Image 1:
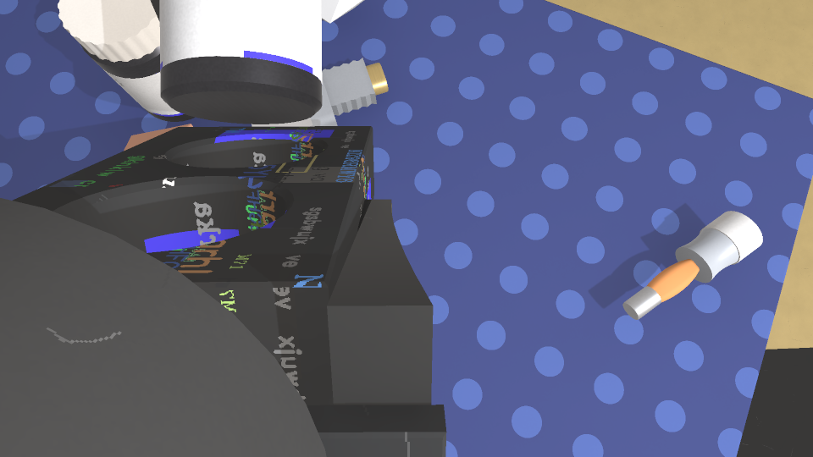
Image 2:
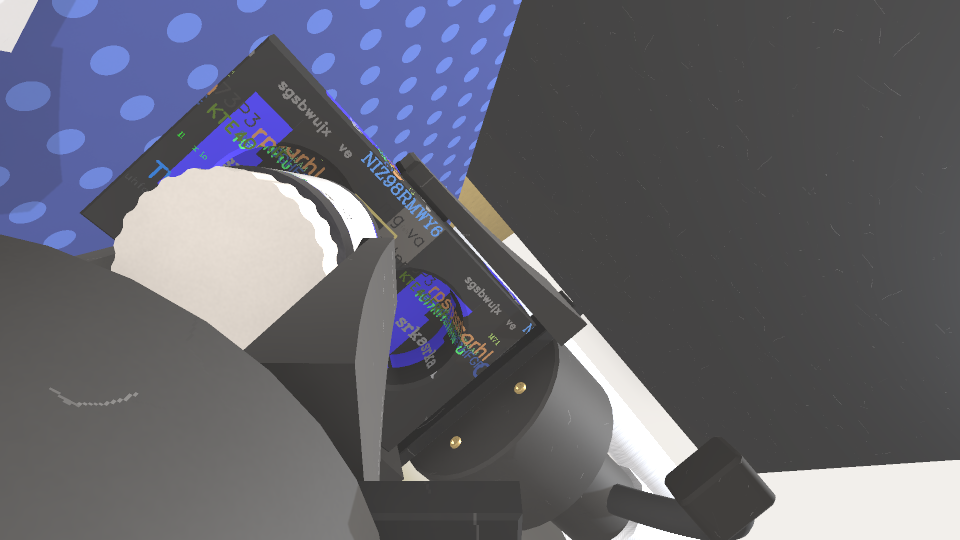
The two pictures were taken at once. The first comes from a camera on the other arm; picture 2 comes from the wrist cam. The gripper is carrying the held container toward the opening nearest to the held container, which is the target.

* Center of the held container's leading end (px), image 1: (244, 109)
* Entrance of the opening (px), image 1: (249, 148)
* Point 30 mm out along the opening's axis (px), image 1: (238, 48)
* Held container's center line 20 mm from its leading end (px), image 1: (244, 41)
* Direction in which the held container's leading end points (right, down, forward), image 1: [0.01, 1.00, 0.00]
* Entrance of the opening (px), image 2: (279, 220)
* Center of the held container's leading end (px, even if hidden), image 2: (310, 250)
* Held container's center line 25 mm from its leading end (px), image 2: (284, 257)
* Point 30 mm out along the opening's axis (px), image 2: (274, 252)
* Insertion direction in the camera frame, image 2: [-0.25, -0.37, 0.90]
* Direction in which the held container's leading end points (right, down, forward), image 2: [-0.01, -0.10, 0.99]
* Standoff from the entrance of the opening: 1.4 cm
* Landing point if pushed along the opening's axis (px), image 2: (310, 236)
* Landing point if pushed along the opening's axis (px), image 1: (250, 155)

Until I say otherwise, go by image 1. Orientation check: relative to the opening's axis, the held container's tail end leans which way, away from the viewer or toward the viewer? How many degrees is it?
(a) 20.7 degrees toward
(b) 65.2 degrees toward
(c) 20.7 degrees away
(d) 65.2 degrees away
c

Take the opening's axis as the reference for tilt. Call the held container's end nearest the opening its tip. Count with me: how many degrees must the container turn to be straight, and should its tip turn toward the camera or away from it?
20.7 degrees, away from the camera.

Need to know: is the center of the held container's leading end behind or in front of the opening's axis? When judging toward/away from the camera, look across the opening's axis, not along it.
In front

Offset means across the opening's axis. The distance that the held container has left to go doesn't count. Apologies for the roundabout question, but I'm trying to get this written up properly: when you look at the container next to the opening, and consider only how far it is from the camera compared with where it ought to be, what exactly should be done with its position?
Move it farther from the camera
